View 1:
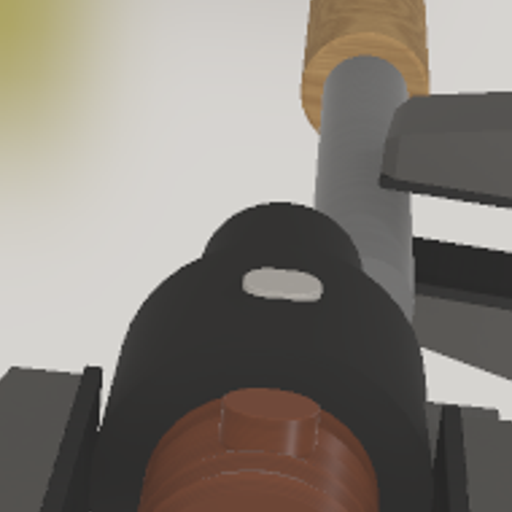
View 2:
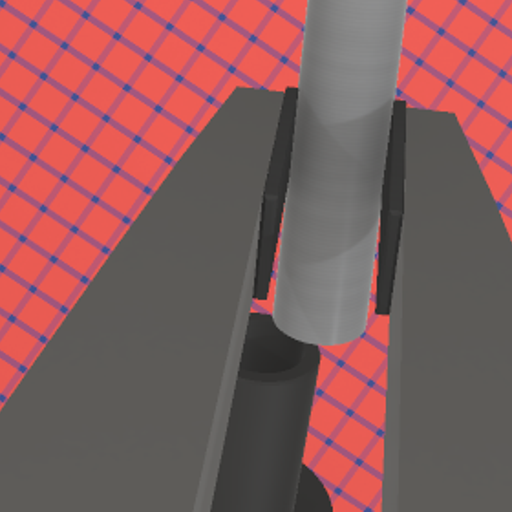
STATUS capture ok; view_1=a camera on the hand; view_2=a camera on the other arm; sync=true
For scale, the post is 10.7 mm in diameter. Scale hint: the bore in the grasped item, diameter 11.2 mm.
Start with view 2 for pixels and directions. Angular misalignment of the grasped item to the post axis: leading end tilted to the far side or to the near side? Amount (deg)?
0°
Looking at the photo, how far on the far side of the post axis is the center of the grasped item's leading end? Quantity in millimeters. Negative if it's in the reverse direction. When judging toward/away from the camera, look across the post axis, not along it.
8
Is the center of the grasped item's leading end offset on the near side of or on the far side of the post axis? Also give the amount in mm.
Far side, 8 mm
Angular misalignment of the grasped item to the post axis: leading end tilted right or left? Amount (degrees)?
Right, 3°
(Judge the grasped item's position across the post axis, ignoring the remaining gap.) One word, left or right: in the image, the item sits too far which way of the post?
left
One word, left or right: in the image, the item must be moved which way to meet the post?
right
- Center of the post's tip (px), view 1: (359, 305)
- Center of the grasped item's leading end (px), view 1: (281, 277)
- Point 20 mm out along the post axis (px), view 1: (357, 411)
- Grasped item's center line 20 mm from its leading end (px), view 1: (271, 377)
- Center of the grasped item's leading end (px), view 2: (258, 345)
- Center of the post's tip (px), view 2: (319, 318)
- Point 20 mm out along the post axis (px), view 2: (300, 475)
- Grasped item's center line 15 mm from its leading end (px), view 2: (240, 455)
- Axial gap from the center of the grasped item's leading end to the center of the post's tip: 9 mm
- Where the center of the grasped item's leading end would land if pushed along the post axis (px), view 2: (266, 275)
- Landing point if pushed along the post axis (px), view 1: (285, 233)
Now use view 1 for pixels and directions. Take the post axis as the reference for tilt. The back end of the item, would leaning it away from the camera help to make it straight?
Yes
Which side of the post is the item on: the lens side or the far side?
the lens side
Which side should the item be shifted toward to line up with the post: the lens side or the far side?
the far side
